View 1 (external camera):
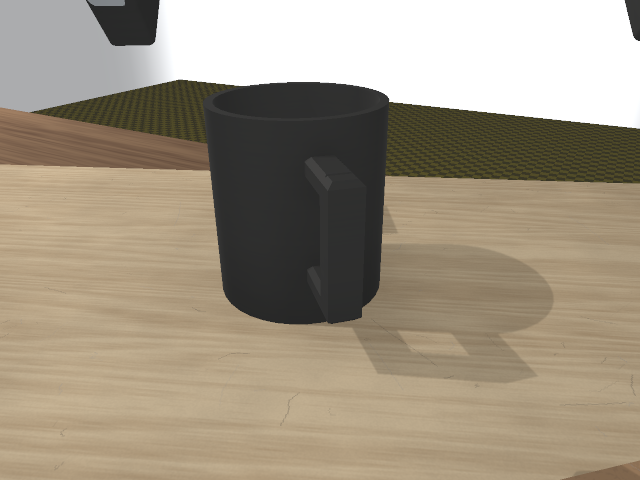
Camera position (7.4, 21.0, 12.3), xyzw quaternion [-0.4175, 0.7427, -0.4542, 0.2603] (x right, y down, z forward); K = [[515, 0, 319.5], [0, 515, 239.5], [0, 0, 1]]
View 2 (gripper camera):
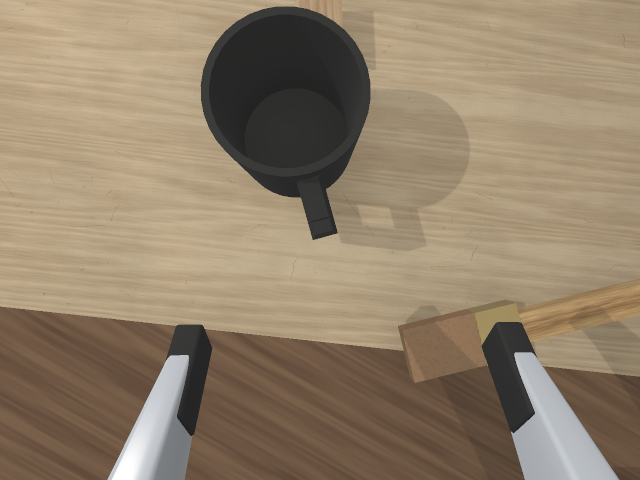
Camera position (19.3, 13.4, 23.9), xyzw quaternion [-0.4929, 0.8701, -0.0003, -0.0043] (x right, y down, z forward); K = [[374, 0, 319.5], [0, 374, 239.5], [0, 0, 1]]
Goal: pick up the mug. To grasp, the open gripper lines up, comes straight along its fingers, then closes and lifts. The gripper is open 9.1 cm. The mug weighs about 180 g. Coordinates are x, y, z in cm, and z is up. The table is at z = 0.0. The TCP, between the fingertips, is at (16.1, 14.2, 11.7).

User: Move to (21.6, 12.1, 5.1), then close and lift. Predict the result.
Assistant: It's held firmly, and lifts cleanly.
